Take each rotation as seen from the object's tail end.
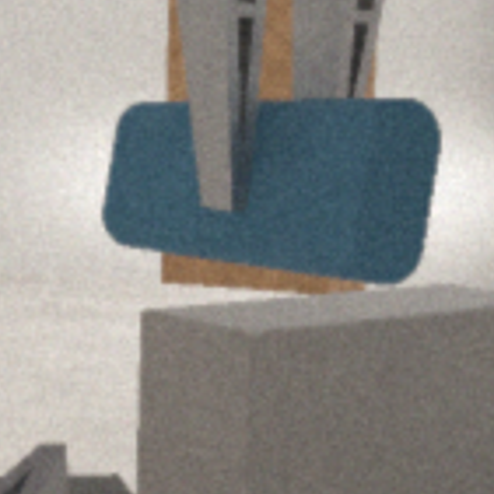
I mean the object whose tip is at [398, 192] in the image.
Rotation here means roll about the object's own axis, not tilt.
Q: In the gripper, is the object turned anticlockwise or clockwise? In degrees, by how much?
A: 10.0° anticlockwise

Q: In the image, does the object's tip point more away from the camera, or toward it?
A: toward

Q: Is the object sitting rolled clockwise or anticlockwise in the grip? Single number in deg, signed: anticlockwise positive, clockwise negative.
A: 10.0
